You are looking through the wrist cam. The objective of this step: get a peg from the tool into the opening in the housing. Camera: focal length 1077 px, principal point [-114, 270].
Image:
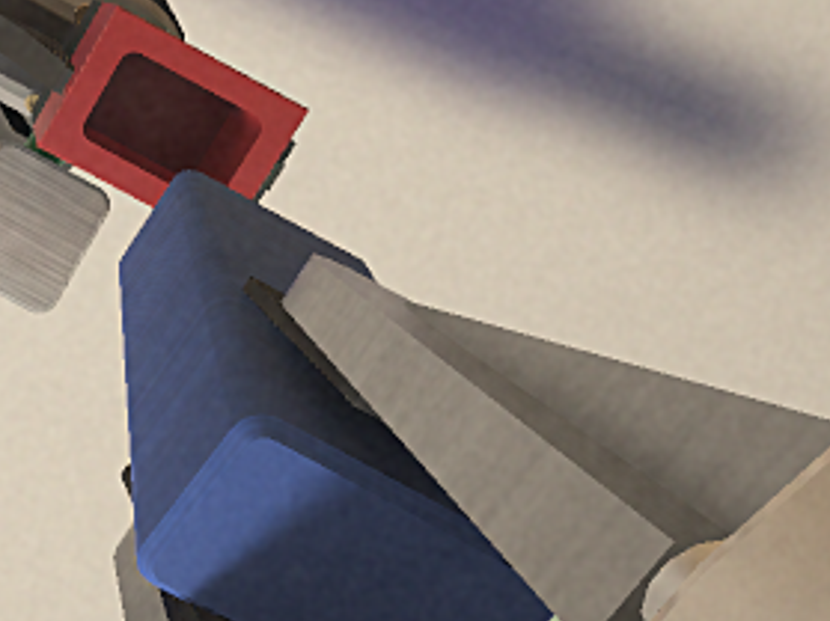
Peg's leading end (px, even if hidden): [239, 266]
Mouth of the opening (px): [171, 128]
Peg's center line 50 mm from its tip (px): [311, 473]
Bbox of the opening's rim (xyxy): [77, 46, 267, 208]
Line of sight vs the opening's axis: 11°
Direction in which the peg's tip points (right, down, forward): [0.17, -0.36, 0.91]
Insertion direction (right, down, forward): [0.11, -0.26, 0.96]
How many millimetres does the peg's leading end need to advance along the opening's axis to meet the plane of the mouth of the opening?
Unclear when looking along the axis: about 48 to 69 mm. A look from the side would settle it.
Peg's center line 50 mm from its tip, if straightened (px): [362, 415]
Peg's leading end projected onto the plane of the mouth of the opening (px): [172, 185]
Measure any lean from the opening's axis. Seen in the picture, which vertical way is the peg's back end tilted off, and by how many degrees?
Down, 7°
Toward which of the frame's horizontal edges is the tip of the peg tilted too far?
Toward the top edge
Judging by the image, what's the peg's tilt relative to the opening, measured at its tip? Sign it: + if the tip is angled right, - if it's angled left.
4°
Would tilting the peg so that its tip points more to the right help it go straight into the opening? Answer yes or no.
no
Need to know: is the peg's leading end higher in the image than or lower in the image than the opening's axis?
Lower
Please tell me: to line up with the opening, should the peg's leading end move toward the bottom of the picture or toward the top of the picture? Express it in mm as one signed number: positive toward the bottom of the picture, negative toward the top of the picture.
-10.4
